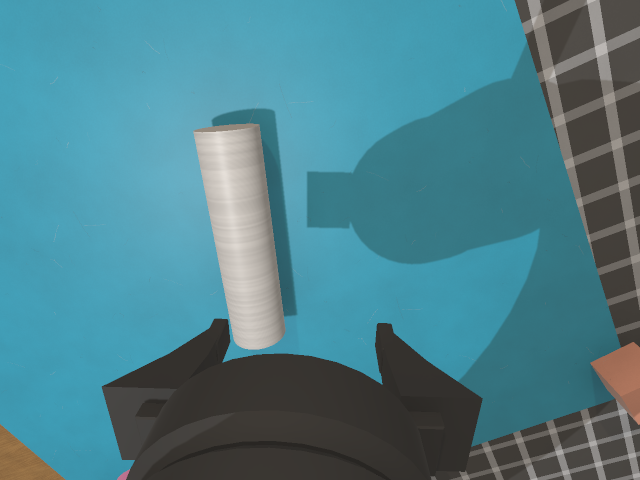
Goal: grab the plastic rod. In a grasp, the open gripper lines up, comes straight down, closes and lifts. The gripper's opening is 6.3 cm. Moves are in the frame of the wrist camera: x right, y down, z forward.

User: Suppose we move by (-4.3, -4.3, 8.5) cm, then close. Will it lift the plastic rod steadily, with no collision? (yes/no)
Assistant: yes
